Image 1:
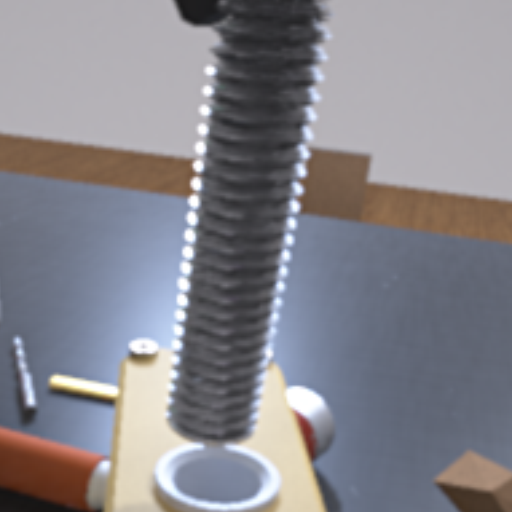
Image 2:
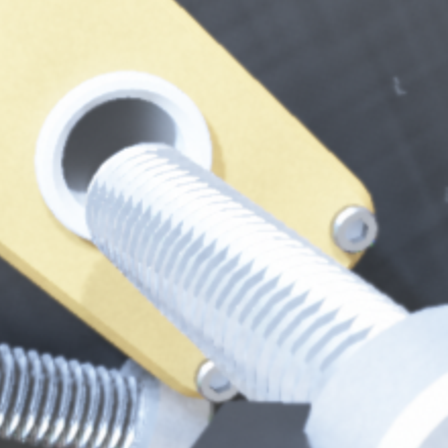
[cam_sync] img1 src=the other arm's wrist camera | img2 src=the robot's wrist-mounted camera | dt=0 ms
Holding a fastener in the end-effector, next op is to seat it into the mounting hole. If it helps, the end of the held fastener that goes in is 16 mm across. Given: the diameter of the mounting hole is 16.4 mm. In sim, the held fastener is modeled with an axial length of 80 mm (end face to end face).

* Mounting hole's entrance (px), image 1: (217, 473)
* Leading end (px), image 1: (210, 423)
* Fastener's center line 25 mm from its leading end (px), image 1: (231, 288)
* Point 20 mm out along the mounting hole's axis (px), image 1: (227, 372)
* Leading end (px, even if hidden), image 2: (144, 204)
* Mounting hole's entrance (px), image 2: (128, 162)
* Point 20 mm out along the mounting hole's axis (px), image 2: (173, 209)
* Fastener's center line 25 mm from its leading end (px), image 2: (225, 272)
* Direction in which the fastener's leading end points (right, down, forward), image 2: [-0.47, -0.31, 0.82]
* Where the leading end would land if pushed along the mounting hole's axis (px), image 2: (121, 179)
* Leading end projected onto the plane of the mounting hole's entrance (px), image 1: (206, 476)

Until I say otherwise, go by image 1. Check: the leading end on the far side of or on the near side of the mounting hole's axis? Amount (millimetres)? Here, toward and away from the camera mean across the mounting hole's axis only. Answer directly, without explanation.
1.1 mm to the near side

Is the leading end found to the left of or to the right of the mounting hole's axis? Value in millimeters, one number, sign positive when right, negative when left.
-2.1

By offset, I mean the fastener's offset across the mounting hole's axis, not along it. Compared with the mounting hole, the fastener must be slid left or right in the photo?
Right

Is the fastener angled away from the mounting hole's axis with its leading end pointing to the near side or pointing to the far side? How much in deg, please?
3 deg to the far side
